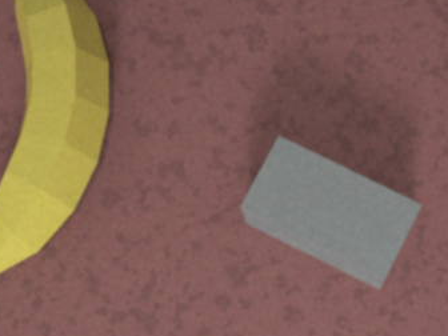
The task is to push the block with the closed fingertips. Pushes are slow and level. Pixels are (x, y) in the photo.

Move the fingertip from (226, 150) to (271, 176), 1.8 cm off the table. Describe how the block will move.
It slides along with almost no turn.
